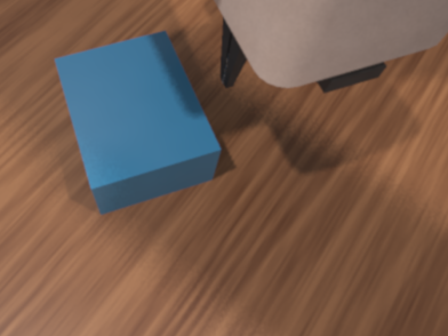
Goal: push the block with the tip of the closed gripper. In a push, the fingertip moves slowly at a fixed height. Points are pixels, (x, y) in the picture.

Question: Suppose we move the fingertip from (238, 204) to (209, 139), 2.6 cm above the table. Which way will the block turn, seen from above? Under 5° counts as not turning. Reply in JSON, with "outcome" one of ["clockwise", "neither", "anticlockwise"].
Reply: {"outcome": "anticlockwise"}
